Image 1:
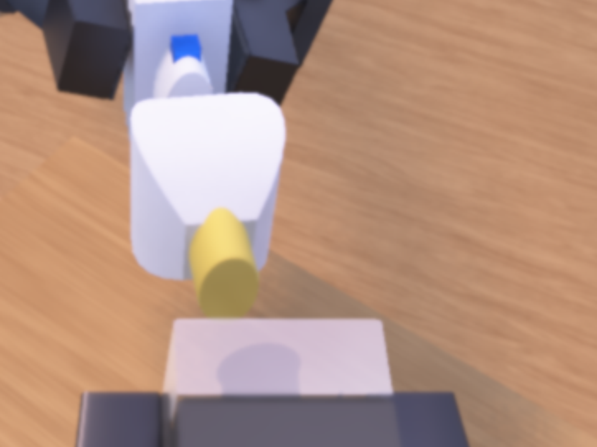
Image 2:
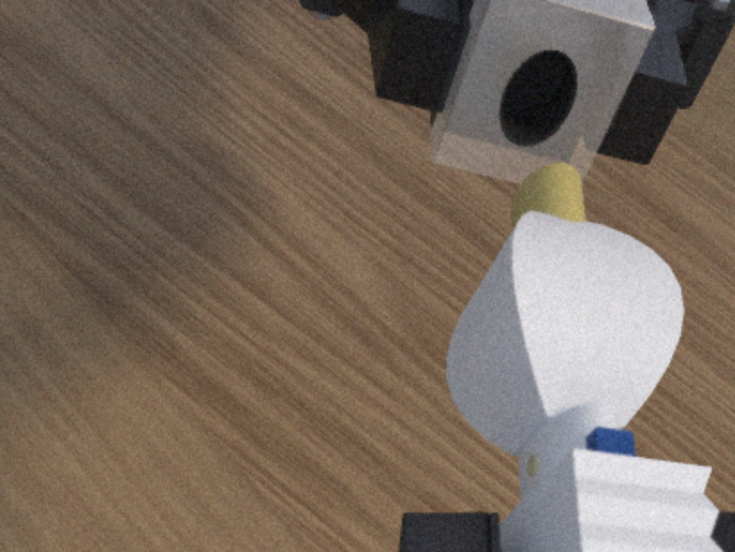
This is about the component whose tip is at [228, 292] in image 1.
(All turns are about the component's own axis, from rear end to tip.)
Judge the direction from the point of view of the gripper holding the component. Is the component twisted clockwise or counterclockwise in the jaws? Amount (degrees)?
clockwise, 17°

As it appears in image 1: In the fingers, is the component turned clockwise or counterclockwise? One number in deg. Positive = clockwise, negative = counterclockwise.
-17

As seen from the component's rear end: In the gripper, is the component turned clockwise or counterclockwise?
clockwise
